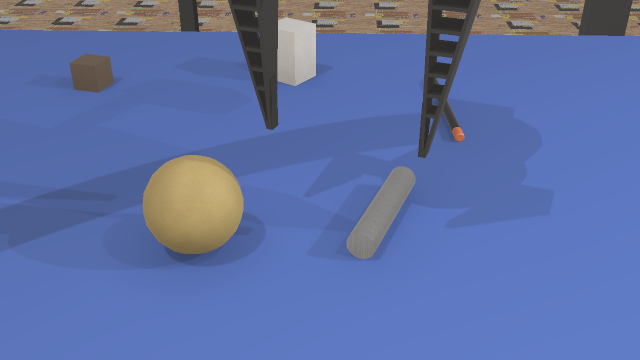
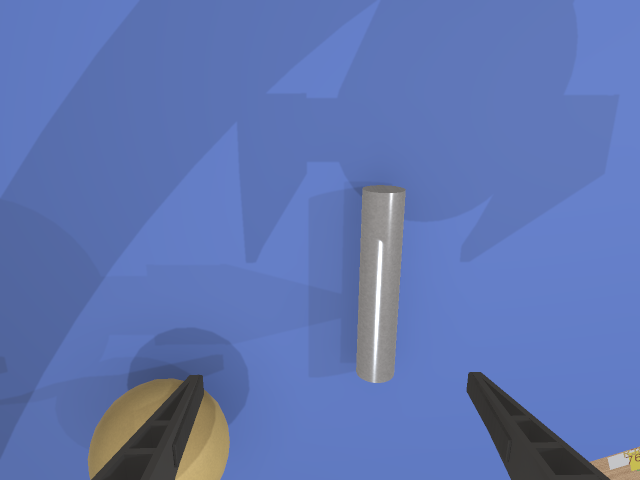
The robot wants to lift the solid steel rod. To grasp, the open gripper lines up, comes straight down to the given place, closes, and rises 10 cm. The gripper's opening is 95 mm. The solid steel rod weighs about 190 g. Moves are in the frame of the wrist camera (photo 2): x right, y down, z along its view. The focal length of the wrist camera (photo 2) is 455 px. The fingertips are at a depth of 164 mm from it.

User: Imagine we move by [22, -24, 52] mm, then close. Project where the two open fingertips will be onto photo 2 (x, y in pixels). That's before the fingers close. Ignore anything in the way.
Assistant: [278, 298] and [478, 297]

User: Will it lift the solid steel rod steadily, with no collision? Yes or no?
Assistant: Yes

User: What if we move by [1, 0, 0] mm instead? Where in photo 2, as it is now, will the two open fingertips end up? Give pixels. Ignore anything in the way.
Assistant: [206, 384] and [469, 381]

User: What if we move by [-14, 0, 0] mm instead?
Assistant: [164, 384] and [428, 381]
